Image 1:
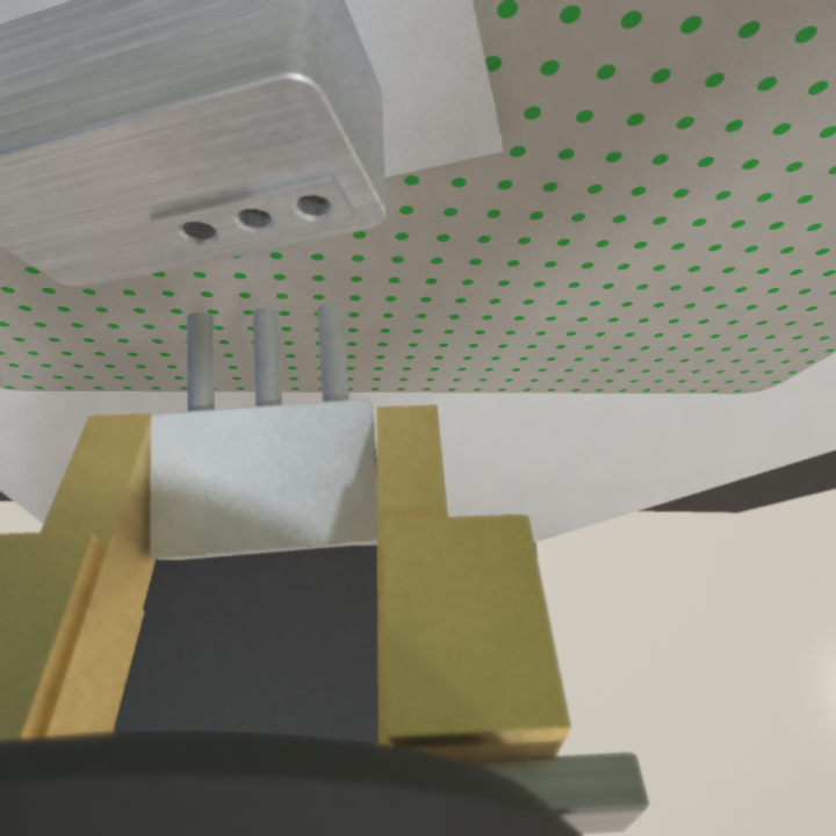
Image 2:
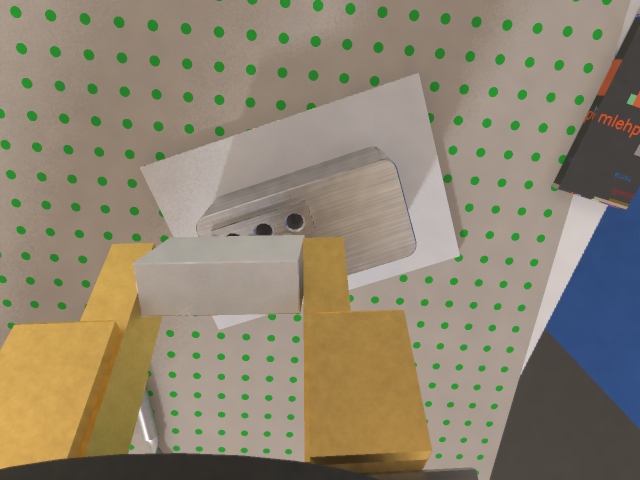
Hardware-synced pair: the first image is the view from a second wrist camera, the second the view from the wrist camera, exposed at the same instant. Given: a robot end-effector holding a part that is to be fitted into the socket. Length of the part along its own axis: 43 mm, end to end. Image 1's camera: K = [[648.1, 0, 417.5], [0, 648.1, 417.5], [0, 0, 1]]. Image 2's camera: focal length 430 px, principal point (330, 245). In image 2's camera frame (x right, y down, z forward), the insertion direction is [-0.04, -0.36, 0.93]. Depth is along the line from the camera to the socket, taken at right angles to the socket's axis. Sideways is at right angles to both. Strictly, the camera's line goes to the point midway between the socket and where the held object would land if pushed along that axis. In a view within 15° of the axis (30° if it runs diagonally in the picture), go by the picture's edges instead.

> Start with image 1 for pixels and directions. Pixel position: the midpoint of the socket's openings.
(255, 221)
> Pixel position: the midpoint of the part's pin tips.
(265, 312)
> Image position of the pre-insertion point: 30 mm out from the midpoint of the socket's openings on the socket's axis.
(248, 367)
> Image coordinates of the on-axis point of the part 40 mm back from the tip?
(273, 530)
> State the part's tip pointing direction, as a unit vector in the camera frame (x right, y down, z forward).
[-0.08, -0.97, 0.22]
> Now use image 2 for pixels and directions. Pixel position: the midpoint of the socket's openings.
(263, 232)
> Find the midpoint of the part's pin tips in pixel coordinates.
(251, 240)
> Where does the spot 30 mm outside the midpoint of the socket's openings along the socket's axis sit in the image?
(253, 265)
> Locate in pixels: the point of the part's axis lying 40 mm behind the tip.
(221, 284)
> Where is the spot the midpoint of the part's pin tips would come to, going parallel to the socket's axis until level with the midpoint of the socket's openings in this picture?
(257, 223)
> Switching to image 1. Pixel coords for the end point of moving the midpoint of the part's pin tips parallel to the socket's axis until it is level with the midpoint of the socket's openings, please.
(268, 231)
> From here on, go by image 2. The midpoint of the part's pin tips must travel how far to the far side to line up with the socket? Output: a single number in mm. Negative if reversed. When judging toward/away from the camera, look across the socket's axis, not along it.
2.4
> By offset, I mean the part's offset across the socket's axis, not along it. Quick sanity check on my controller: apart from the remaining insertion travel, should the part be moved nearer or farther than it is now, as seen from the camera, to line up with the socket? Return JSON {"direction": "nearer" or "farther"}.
{"direction": "farther"}
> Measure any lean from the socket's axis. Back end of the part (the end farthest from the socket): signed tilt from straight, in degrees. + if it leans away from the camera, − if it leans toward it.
-5°
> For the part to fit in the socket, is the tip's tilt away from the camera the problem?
Yes
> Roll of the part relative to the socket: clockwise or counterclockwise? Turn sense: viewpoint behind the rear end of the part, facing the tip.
Clockwise
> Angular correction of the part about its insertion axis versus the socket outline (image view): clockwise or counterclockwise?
counterclockwise
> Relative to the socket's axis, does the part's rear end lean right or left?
Left
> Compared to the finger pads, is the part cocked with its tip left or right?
Right
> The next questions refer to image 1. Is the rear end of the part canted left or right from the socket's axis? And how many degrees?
Right, 4 deg
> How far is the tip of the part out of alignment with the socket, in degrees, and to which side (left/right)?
4 degrees, left
